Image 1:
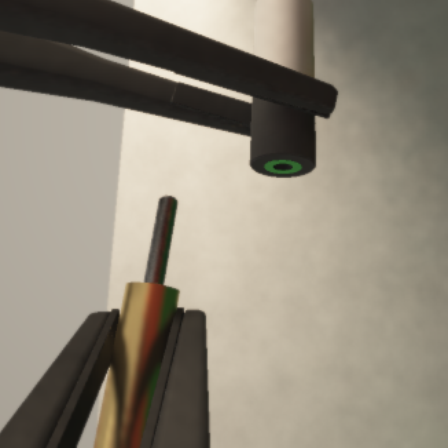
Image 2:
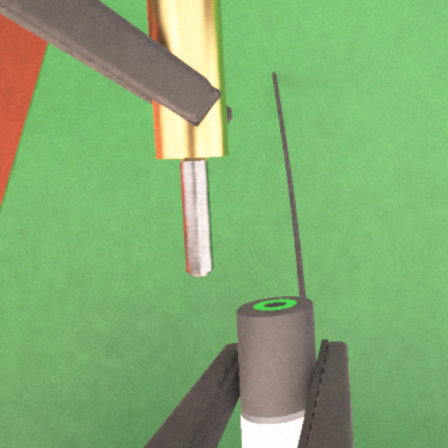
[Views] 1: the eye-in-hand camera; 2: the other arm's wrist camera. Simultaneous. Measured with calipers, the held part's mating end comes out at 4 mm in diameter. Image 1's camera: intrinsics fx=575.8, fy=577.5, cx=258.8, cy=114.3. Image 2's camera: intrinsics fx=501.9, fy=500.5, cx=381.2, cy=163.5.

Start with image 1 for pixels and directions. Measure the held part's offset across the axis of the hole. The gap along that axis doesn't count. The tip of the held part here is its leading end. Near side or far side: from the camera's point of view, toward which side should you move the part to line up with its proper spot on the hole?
Far side
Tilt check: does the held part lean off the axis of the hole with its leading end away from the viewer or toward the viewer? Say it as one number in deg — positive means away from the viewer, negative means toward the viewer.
-0.3
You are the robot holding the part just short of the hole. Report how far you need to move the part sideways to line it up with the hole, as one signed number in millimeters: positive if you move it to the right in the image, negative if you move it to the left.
+24 mm
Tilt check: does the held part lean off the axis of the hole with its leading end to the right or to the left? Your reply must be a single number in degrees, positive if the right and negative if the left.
4.4
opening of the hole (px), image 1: (282, 166)
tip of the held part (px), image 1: (169, 197)
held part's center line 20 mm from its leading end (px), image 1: (151, 298)
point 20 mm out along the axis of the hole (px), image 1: (282, 255)
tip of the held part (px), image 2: (200, 274)
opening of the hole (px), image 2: (275, 304)
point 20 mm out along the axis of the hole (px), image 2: (270, 206)
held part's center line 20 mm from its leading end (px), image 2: (192, 144)
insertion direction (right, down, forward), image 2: [0.06, 1.00, -0.03]
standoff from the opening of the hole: 11 mm
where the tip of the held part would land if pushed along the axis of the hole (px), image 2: (203, 347)
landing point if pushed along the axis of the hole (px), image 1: (174, 147)
